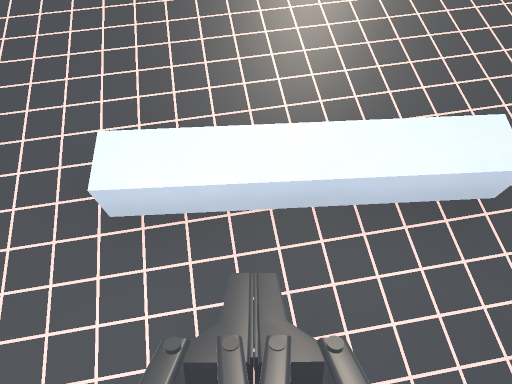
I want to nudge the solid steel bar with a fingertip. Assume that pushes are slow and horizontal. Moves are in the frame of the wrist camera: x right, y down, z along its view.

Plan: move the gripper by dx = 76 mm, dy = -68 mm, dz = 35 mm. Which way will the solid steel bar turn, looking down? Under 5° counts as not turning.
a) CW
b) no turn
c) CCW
c
